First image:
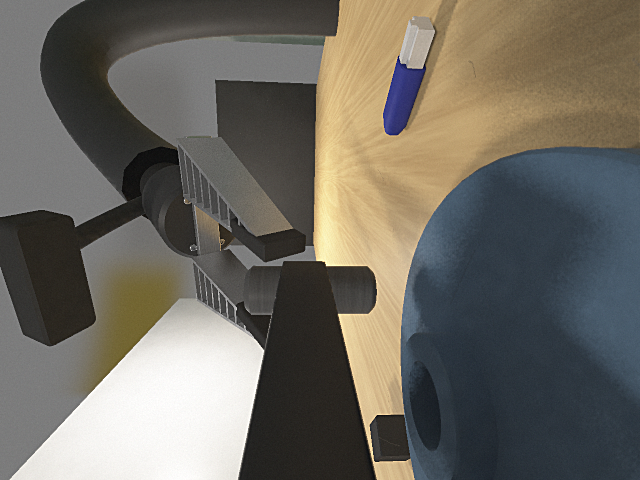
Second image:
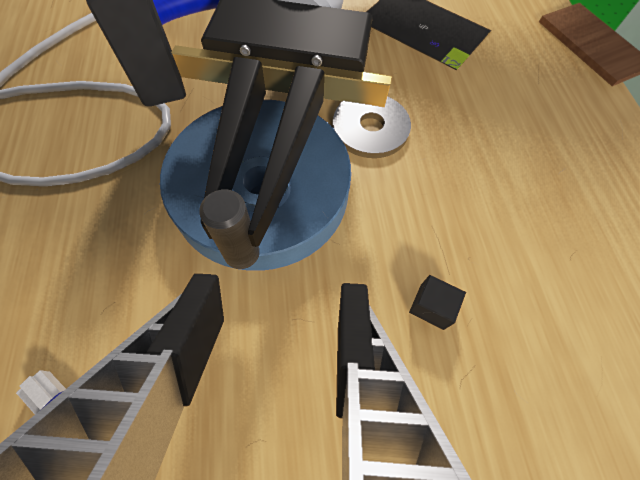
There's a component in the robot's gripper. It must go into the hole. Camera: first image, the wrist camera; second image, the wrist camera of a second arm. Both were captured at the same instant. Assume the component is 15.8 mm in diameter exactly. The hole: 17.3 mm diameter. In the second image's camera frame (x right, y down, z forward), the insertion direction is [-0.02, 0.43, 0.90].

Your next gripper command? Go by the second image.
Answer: Shift the component 18 mm right and 37 mm to the far side. Then slide it straight in.
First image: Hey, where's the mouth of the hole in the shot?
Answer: (423,403)
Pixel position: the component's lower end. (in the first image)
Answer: (372,289)
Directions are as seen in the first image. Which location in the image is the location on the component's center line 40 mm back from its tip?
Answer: (251,289)
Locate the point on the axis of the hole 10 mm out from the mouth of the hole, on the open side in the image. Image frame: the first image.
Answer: (377,404)
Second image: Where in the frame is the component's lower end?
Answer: (242,253)
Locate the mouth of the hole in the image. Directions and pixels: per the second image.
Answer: (260,179)
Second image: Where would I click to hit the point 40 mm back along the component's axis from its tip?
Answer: (222,208)
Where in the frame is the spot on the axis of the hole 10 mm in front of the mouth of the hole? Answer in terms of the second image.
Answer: (257,167)
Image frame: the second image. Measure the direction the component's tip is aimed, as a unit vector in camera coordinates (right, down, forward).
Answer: [-0.02, 0.43, 0.90]
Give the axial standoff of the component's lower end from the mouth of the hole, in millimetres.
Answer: 3 mm
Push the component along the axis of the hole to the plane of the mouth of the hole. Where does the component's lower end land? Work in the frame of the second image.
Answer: (243,256)
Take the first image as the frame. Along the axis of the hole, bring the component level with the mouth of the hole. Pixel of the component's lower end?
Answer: (379,289)
